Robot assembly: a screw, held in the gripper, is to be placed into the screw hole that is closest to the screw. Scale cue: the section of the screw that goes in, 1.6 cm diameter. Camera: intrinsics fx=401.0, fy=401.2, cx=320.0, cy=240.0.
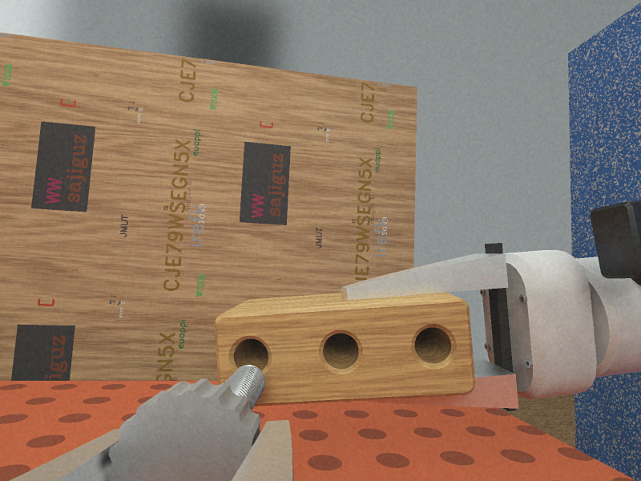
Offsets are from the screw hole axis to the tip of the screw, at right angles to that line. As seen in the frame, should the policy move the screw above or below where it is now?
Above

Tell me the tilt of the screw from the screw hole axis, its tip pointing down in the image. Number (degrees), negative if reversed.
+5

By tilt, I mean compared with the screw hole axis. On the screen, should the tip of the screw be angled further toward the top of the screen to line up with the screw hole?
Yes

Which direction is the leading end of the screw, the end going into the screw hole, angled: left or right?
left

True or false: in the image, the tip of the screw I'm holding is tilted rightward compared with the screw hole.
False
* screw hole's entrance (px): [250, 357]
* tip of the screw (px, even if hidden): [249, 381]
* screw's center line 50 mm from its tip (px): [222, 417]
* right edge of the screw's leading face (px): [264, 381]
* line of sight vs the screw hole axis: 20°
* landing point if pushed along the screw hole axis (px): [252, 376]
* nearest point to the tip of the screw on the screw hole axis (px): [246, 361]
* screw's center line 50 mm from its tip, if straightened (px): [215, 429]
